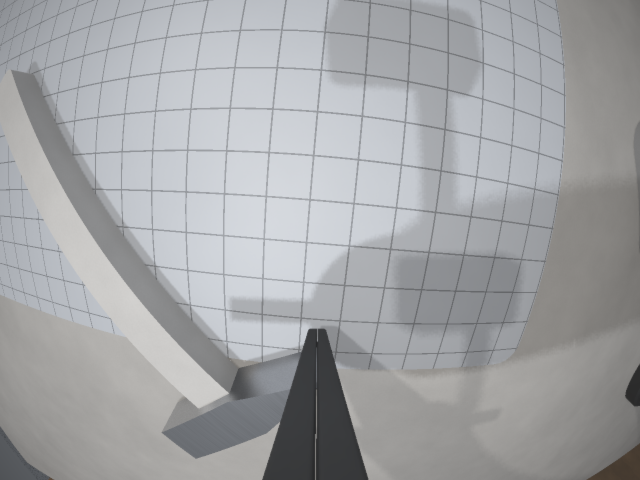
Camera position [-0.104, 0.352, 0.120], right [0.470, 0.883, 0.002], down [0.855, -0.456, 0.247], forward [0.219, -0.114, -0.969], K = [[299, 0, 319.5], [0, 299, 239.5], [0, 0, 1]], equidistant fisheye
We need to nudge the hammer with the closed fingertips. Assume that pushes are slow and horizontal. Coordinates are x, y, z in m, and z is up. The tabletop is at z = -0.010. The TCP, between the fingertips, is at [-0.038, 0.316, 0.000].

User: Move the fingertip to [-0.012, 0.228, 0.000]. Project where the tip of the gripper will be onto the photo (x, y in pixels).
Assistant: [209, 415]

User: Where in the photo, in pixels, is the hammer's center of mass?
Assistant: [210, 392]

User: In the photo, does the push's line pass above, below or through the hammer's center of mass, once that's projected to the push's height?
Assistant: Below it

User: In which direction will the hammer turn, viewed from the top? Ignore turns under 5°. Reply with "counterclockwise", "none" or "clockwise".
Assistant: clockwise
